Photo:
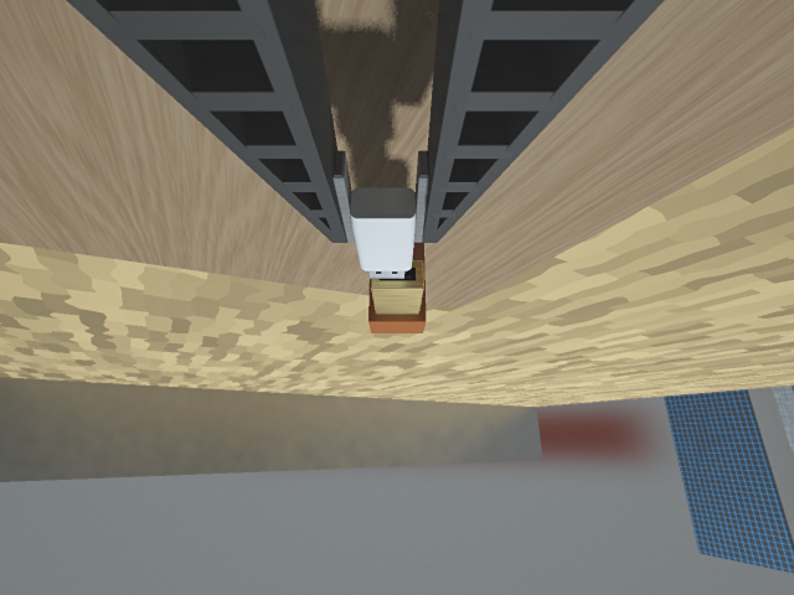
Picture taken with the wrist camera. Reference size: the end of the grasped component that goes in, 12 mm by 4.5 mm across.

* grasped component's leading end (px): [387, 273]
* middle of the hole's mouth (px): [397, 274]
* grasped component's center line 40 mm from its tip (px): [383, 209]
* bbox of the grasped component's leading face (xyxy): [369, 267, 404, 279]
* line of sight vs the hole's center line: 23.3 degrees
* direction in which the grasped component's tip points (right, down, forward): [0.00, 0.34, 0.94]
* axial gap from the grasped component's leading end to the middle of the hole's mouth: 0.0 cm
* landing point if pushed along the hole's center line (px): [387, 273]
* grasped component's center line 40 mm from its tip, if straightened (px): [383, 209]
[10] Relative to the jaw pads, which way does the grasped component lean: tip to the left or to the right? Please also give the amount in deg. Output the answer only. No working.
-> 0.0 degrees
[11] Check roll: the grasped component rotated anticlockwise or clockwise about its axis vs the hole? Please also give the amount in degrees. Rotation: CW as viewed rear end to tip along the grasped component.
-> 0.0 degrees
